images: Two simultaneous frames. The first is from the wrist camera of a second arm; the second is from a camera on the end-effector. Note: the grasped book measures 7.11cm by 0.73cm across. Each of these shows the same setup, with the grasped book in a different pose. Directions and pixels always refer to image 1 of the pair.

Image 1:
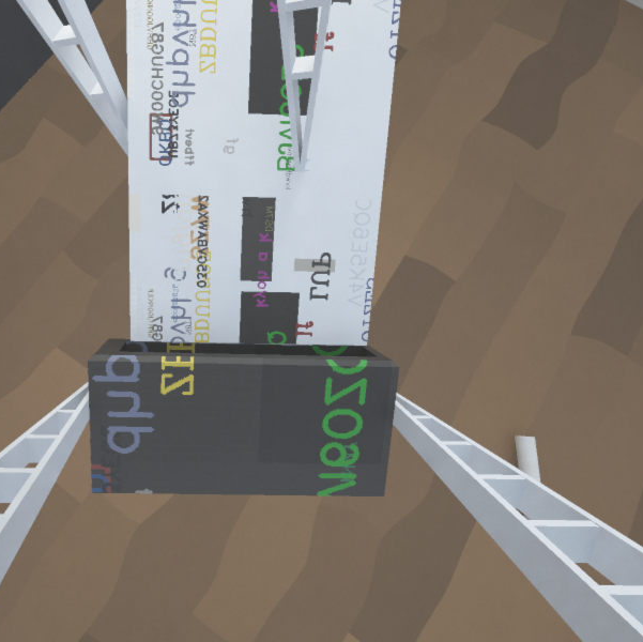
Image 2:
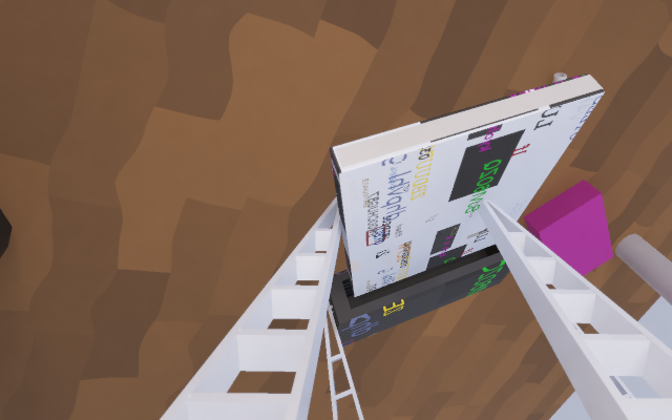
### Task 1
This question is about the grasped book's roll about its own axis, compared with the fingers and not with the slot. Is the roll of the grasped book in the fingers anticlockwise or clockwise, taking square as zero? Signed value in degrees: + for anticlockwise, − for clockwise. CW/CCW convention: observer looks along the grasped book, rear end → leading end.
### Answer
21
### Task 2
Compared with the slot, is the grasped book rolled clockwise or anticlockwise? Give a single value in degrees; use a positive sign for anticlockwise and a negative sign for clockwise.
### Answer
0
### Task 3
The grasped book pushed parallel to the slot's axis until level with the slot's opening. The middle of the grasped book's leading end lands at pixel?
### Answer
(247, 348)
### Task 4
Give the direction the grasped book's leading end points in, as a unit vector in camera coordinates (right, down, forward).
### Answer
[-0.03, 0.98, 0.19]

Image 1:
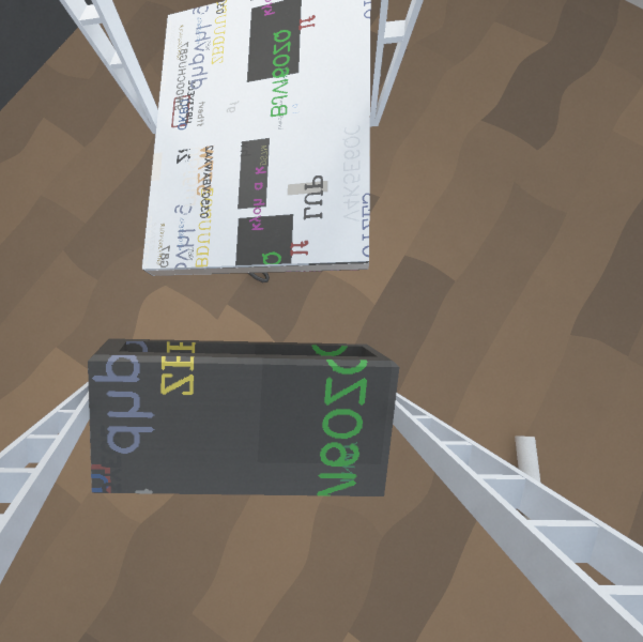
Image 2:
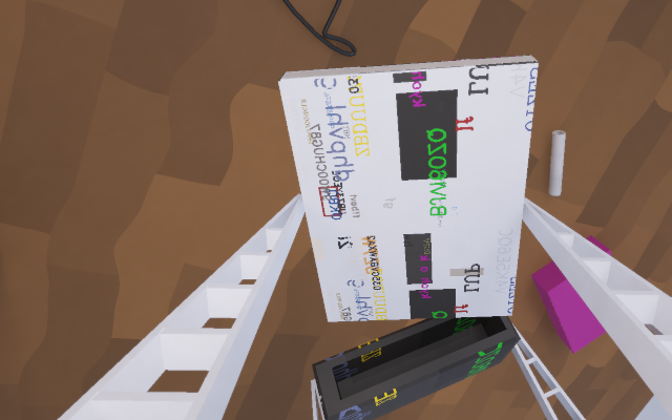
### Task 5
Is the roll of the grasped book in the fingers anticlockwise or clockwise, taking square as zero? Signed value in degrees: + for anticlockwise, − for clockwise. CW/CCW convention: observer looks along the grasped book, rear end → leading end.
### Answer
-1
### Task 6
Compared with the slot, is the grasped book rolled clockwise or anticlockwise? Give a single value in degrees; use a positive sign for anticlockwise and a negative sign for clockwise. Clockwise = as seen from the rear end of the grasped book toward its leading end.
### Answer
-21
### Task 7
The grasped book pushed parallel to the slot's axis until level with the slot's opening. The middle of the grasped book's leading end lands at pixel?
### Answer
(244, 342)
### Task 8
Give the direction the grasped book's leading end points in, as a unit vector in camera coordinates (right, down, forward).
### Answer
[-0.07, 0.98, -0.17]
